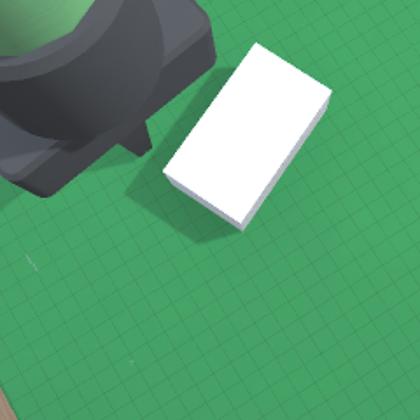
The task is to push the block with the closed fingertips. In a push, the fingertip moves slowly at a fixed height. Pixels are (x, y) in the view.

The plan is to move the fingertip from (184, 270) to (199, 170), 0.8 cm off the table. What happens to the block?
It slides, and turns clockwise by about 15° (seen from above).
